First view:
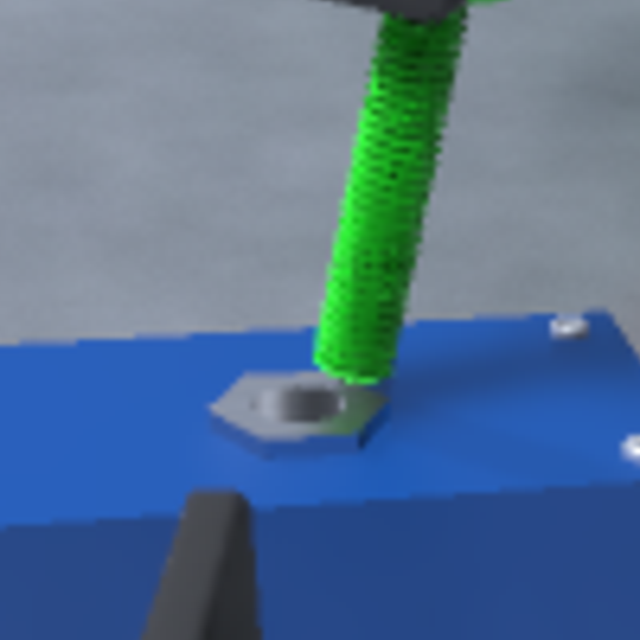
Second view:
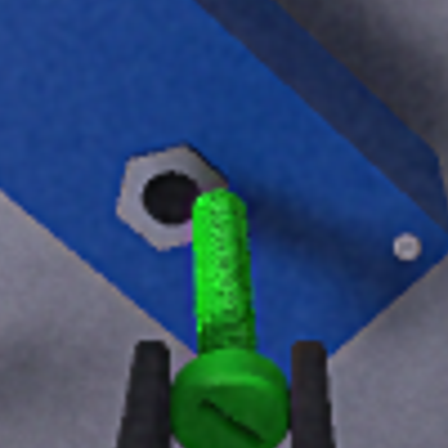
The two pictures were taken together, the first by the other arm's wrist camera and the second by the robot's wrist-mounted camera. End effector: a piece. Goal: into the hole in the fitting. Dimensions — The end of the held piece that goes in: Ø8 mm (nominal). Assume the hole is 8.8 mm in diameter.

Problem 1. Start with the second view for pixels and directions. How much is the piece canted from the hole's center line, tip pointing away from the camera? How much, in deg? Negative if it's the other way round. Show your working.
Tip at [219, 211]
30 mm back along its center line: [226, 344]
If it were straight, that would be at [213, 310]
The difference has a component of 33.9 px away from the camera
At about 6.79 px/mm, that's 33.9 / 6.79 = 5.0 mm
Its tail end leans asin(5.0 / 30) = 10° that way, so its tip points toward the camera
So: -10
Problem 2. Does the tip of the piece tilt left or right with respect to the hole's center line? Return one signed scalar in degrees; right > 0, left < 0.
-4
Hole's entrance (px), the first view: [299, 404]
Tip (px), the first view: [352, 365]
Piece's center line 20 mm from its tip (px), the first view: [391, 174]
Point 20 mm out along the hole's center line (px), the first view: [299, 203]
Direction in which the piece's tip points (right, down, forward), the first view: [-0.21, 0.89, 0.41]
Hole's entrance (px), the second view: [171, 198]
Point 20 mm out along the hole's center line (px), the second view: [163, 260]
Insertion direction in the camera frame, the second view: [0.03, -0.44, 0.90]
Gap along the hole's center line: 1.9 mm
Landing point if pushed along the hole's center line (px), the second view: [219, 205]
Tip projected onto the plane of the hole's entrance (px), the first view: [352, 383]
